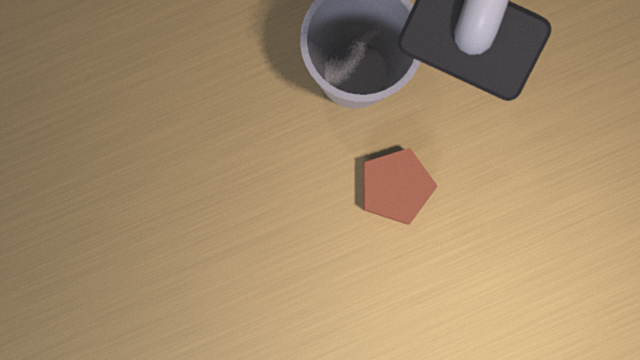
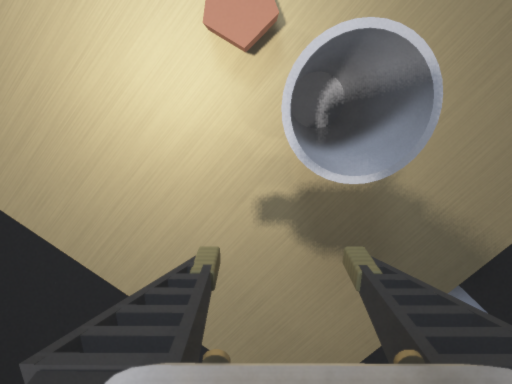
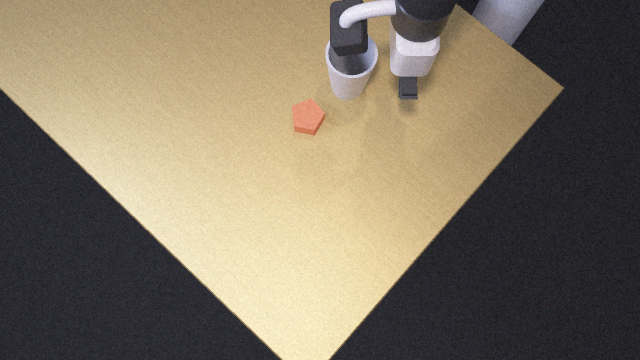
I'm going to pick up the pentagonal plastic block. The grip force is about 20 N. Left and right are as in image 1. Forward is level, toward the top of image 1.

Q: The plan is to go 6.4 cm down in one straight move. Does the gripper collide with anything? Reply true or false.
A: false
